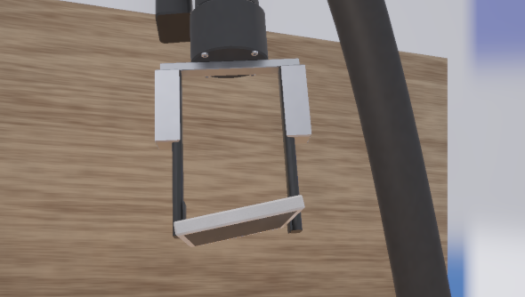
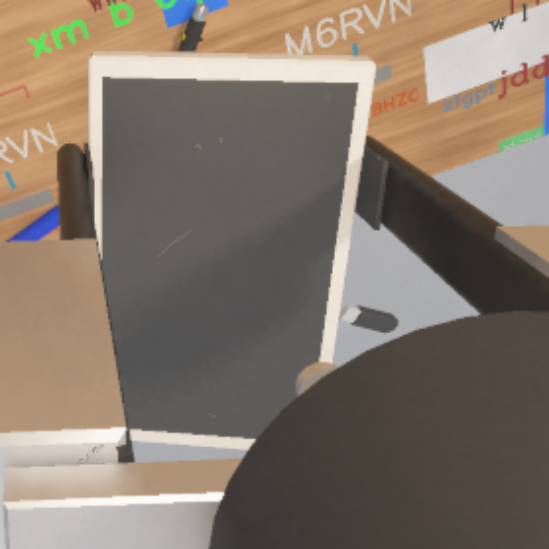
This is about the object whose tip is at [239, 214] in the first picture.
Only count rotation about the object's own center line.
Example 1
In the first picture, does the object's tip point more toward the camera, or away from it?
toward

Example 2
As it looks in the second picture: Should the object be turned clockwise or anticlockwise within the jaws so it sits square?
anticlockwise

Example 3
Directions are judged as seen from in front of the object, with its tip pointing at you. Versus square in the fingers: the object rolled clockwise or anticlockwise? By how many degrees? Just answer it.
anticlockwise, 9°
